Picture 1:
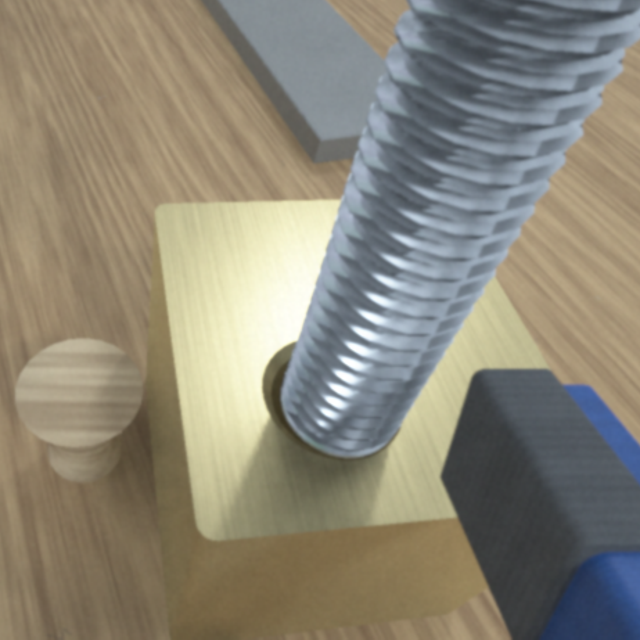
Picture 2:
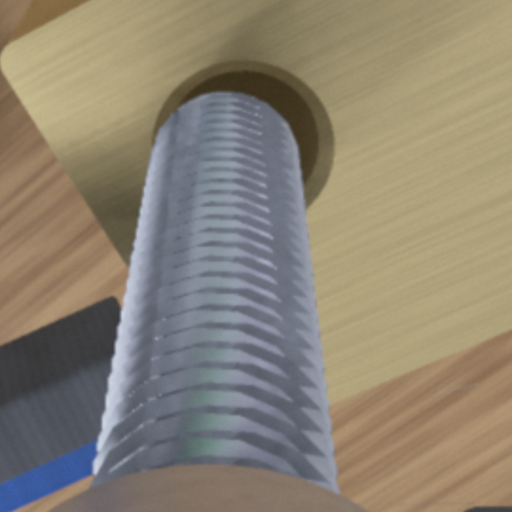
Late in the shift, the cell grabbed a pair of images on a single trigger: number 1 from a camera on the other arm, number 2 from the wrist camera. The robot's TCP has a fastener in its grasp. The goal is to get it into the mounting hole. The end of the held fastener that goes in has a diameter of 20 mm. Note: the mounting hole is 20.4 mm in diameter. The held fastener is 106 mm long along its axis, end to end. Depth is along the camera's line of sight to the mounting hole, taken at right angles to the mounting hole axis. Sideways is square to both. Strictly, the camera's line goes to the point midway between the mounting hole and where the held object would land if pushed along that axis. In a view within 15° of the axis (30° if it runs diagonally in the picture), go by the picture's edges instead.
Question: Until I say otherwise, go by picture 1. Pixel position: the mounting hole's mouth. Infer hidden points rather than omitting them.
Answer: (332, 393)
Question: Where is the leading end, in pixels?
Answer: (337, 406)
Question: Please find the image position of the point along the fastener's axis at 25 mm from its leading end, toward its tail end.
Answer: (381, 310)
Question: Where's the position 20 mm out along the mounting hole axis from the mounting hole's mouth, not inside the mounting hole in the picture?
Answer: (367, 321)
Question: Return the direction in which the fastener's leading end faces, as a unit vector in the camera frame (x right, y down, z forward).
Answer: [-0.06, 0.67, 0.74]
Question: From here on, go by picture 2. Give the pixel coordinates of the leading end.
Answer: (225, 160)
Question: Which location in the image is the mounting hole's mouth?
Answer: (243, 150)
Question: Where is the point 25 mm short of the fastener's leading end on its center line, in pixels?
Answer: (223, 239)
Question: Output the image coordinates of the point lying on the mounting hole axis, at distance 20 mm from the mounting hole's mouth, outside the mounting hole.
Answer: (242, 213)
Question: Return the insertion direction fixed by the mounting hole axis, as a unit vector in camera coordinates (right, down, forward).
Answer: [0.00, -0.53, 0.85]
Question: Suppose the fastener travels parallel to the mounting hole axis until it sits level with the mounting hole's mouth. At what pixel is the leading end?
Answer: (225, 159)
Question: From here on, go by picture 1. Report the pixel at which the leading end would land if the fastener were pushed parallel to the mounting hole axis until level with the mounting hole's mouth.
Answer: (337, 407)
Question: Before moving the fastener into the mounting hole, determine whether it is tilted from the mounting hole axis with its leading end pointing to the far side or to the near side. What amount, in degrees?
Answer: 0 deg
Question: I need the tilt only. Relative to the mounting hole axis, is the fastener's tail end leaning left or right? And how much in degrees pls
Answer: 1 deg left
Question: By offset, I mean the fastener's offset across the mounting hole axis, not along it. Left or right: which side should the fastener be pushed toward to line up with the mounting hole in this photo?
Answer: left
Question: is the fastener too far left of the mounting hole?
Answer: no
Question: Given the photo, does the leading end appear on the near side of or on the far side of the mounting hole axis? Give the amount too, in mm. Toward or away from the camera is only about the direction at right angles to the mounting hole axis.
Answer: 2.1 mm to the near side
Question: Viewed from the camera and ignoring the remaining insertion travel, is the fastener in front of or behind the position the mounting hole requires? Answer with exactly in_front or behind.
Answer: in_front
